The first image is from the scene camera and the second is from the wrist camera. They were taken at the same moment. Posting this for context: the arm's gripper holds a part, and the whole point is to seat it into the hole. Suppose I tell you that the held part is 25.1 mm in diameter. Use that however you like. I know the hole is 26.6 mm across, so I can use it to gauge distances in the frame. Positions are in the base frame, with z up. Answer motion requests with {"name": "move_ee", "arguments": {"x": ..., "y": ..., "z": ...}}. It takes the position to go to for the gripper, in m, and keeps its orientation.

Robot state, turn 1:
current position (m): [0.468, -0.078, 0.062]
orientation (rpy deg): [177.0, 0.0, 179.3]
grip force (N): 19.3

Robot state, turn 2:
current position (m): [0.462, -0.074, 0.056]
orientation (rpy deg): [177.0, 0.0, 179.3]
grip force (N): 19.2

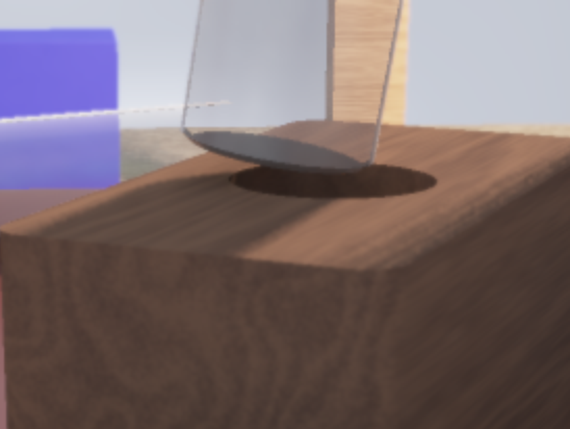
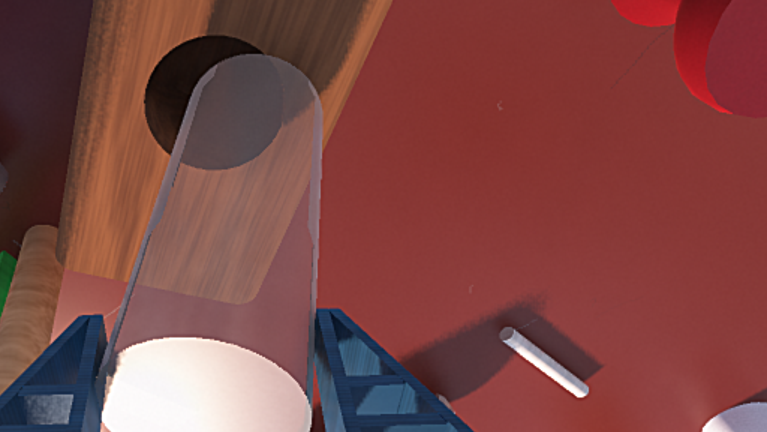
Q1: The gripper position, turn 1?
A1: [0.468, -0.078, 0.062]
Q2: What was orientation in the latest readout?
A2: [177.0, 0.0, 179.3]
